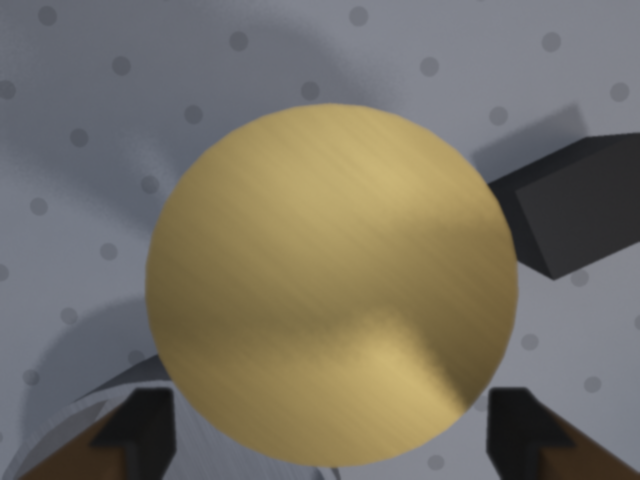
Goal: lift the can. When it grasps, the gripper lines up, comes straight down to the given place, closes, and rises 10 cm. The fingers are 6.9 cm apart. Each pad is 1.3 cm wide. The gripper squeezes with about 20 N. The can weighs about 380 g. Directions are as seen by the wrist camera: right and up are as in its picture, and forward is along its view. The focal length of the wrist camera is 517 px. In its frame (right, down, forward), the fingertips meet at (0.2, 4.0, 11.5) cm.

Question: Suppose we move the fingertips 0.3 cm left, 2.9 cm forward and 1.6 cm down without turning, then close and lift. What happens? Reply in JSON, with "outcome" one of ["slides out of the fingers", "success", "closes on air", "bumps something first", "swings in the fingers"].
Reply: {"outcome": "closes on air"}

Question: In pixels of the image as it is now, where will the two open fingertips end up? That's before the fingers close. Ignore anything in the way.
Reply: (194, 442) and (442, 443)

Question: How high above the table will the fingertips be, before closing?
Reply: 7.7 cm

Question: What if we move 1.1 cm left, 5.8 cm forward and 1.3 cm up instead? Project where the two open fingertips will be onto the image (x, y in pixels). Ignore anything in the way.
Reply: (190, 321) and (396, 321)

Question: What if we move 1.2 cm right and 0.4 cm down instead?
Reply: (228, 438) and (539, 439)
